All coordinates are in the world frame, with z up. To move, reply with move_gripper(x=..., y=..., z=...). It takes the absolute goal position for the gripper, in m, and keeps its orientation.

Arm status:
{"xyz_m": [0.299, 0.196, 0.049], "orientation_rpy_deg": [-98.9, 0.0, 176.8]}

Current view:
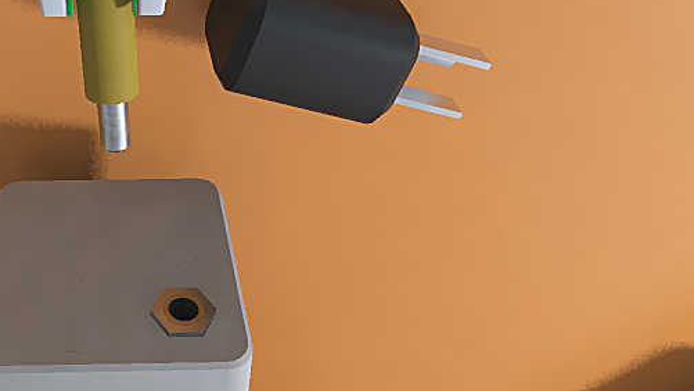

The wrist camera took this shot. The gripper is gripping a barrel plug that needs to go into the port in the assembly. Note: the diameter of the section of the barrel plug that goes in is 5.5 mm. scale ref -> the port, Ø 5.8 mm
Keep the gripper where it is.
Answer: move_gripper(x=0.299, y=0.196, z=0.049)

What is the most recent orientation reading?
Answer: [-98.9, 0.0, 176.8]
